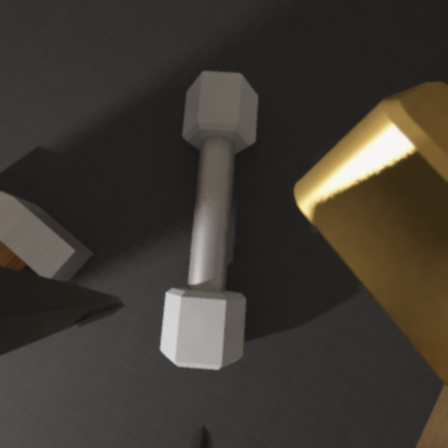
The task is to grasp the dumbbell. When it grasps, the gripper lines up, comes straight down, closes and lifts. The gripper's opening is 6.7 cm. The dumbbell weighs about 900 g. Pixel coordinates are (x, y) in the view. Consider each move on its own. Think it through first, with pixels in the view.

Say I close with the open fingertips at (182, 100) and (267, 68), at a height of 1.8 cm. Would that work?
Way in: clear.
The fingers overlap it by 2.6 cm from their tips.
They only catch its edge, so the first finger pushes it aside.
Answer: No

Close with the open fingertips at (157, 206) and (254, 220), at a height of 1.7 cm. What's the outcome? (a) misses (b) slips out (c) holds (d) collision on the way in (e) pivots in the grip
Way in: clear.
The fingers overlap it by 1.7 cm from their tips.
Width at the pads: 2.4 cm
Once gripped, the pads press on it head-on.
Weight: about 900 g
Center of mass: (212, 213), 0.1 cm horizontally from the middle of where it's gripped
The pads can hold that.
Answer: c
